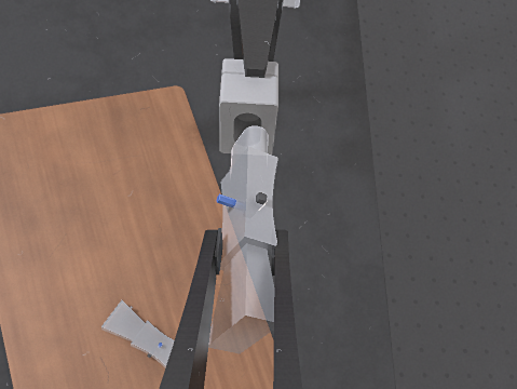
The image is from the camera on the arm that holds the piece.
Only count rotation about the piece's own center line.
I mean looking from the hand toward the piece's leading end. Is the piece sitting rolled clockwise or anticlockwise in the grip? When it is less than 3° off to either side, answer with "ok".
clockwise
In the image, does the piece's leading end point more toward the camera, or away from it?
away
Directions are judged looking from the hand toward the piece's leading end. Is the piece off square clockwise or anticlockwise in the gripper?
clockwise
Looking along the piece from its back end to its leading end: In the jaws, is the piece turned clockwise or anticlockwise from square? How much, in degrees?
clockwise, 30°
